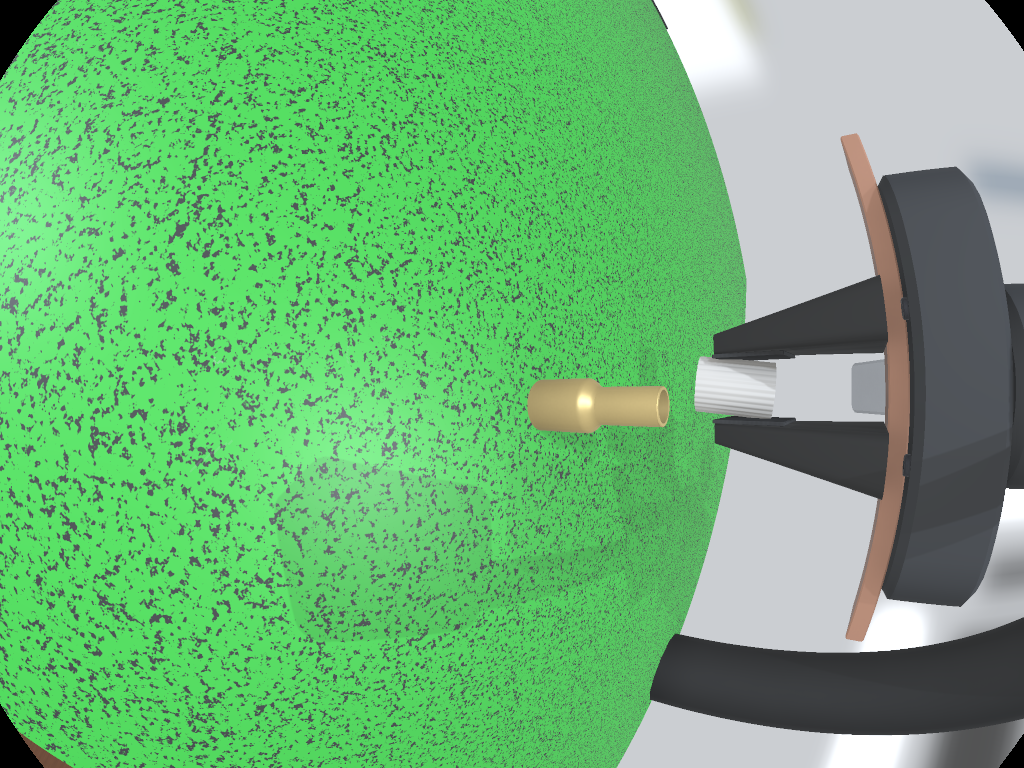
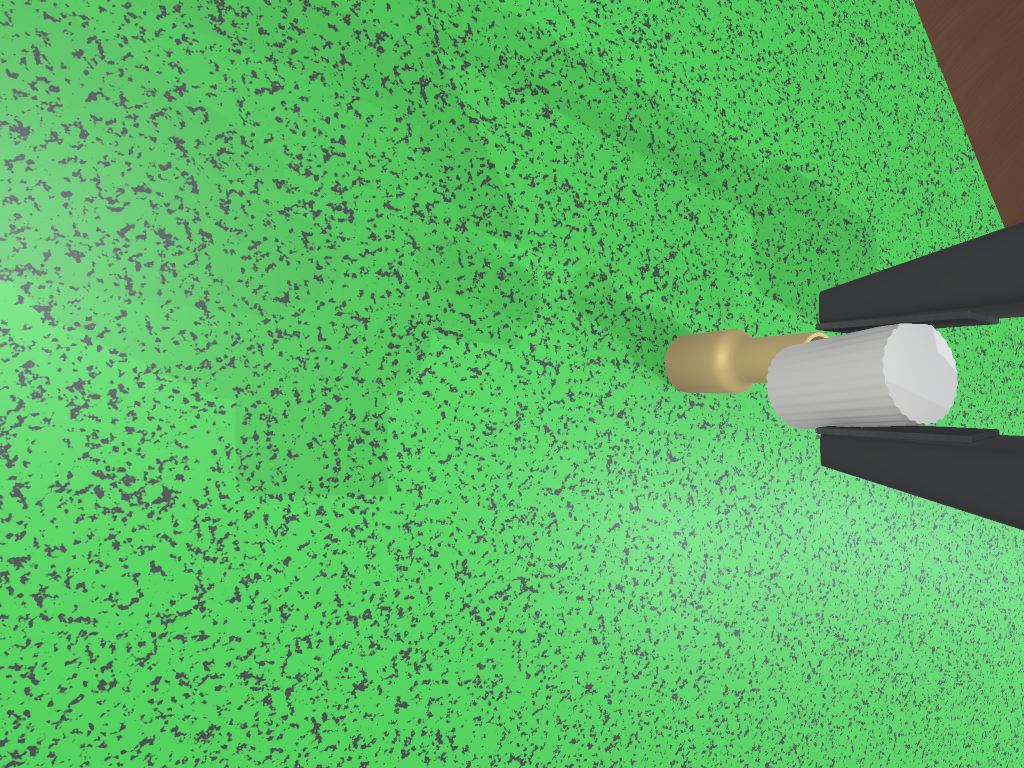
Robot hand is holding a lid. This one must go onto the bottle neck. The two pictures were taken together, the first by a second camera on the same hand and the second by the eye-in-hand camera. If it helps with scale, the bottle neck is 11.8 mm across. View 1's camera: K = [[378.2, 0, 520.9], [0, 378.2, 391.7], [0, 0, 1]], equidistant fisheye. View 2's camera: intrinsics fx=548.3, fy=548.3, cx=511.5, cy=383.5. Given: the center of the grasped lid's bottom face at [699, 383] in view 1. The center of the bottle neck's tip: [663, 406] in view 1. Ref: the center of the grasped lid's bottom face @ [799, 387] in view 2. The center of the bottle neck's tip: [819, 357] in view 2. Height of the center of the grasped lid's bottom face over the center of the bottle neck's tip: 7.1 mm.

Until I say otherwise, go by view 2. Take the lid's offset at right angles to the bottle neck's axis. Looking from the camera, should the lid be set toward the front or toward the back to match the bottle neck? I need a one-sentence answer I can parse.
It should be set toward the back.
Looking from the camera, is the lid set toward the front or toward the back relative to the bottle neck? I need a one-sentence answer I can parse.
It is set toward the front.
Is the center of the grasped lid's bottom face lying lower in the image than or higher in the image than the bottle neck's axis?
Lower
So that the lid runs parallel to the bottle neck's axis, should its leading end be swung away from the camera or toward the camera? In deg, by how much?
Toward, 4.9 degrees
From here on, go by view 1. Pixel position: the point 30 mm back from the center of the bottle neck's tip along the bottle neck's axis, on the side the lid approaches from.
[768, 407]
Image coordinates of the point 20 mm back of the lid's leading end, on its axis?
[760, 390]
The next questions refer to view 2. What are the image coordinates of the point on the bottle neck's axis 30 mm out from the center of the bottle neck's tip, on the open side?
[974, 349]
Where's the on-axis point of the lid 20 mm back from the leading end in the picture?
[895, 375]
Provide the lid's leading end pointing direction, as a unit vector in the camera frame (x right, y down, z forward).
[-0.32, 0.11, 0.94]
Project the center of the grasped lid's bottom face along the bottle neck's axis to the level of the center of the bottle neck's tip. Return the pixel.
[770, 386]
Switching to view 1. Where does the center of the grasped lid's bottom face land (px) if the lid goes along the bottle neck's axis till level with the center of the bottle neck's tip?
[678, 384]
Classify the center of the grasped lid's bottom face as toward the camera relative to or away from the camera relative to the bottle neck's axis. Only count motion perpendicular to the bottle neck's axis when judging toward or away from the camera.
Away
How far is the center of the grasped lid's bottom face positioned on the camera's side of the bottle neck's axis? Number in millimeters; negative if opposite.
-16
